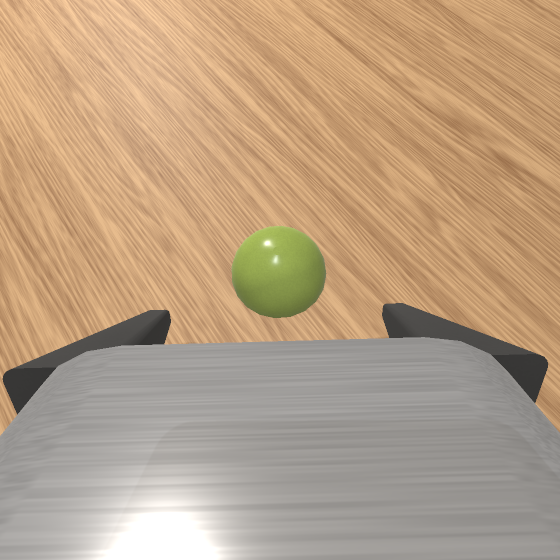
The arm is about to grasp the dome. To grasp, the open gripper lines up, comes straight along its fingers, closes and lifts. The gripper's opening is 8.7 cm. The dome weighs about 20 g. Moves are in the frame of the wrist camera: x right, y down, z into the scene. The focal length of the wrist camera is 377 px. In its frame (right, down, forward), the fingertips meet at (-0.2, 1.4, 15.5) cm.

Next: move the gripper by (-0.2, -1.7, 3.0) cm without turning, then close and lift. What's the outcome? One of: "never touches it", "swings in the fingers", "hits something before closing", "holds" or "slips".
slips
